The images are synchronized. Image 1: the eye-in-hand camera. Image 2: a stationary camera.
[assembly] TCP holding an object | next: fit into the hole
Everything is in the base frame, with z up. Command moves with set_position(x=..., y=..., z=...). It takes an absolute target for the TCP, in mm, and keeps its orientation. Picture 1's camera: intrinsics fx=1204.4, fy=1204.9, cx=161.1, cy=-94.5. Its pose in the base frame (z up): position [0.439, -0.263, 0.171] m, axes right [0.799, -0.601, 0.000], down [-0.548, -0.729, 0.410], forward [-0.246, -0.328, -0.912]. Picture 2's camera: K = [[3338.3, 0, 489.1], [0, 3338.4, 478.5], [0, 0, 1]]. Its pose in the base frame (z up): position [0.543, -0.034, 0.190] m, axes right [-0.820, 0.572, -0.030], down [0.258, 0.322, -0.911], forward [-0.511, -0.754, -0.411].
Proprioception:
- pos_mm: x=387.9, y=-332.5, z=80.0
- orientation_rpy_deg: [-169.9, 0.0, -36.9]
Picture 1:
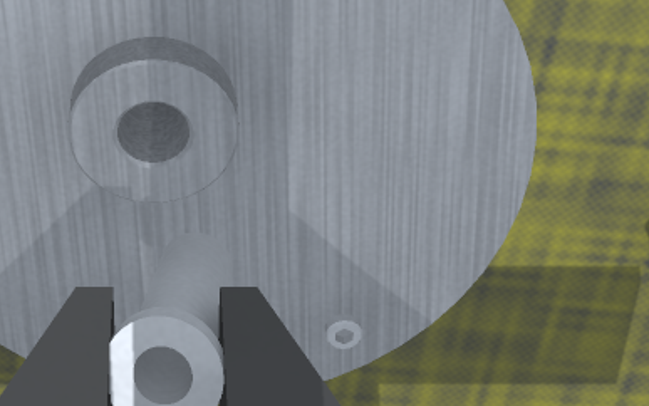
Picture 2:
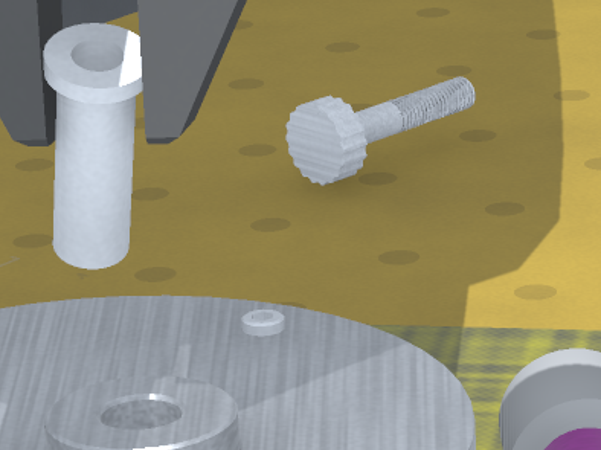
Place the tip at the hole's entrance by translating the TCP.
set_position(x=387.3, y=-325.1, z=62.7)
